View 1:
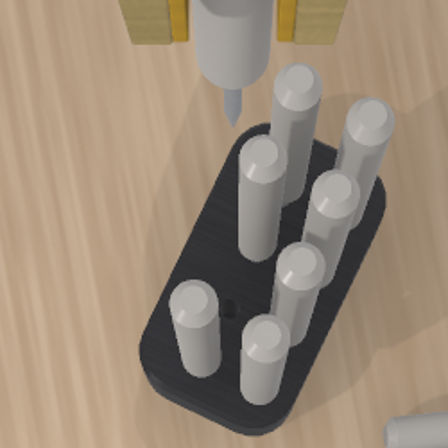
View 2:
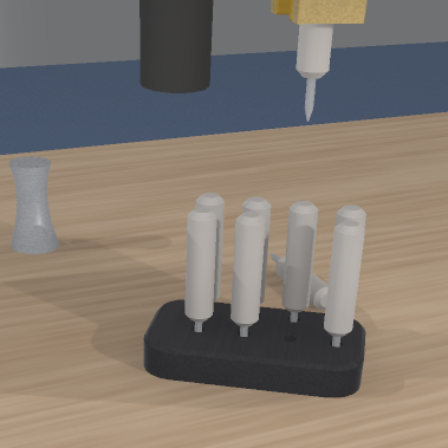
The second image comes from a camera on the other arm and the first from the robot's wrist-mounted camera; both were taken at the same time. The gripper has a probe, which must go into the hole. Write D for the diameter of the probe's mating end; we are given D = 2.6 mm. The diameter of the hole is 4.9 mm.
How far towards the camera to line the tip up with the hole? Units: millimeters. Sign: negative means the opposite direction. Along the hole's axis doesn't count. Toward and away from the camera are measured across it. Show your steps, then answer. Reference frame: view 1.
View 1: tip at (232, 126), hole at (229, 308)
View 2: tip at (307, 121), hole at (289, 338)
Let g be the gap along the axis, d the offset away from view 1's camera, and s the offset to the right in view 1
s ≈ 0.8 mm
In view 1 it looks 25.3 mm out along the axis: 0.35 g + 0.94 d - 0.01 s = 25.3
In view 2 it looks 64.3 mm out along the axis: 0.9 g - 0.17 d + 0.4 s = 64.3
Solving: g = 71.2 mm, d = 0.4 mm
So: 0.4
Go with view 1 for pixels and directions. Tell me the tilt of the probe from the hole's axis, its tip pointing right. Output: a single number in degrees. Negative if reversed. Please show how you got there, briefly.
Tip at (232, 126)
20 mm back along its center line: (232, 19)
If it were straight, that would be at (232, 19)
The difference has a component of 0.0 px left
At about 8.36 px/mm, that's 0.0 / 8.36 = 0.0 mm
Its upper end leans asin(0.0 / 20) = 0° that way
So: 0
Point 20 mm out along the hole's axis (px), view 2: (294, 283)
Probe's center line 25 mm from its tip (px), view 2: (315, 31)
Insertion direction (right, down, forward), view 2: [-0.03, 0.85, 0.52]
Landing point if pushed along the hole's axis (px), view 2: (288, 337)
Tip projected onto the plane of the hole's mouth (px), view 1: (232, 308)
